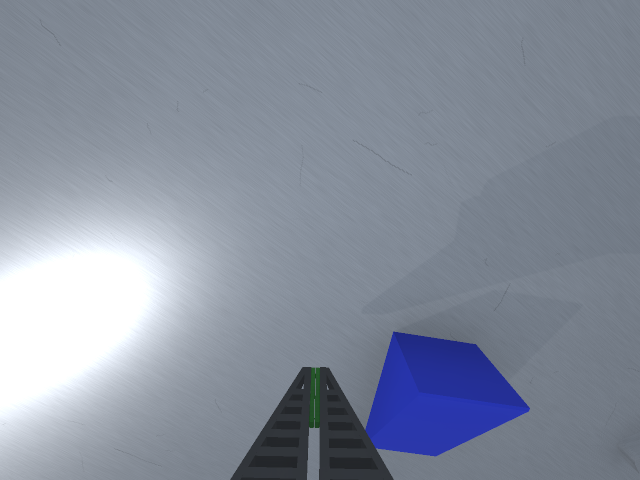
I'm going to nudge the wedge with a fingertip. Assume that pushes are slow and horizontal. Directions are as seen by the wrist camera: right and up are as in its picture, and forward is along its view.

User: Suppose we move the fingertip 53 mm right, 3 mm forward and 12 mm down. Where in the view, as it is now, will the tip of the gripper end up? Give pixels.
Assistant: (413, 389)

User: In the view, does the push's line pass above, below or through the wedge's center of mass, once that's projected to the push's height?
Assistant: Above it

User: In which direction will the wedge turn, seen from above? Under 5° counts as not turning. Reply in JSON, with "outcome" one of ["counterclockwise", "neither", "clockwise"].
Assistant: {"outcome": "clockwise"}

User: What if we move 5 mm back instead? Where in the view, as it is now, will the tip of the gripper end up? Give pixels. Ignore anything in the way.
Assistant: (315, 374)

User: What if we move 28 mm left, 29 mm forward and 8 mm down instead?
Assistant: (273, 360)

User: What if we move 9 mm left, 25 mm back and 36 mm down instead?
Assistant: (295, 478)

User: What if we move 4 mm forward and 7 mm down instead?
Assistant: (315, 379)
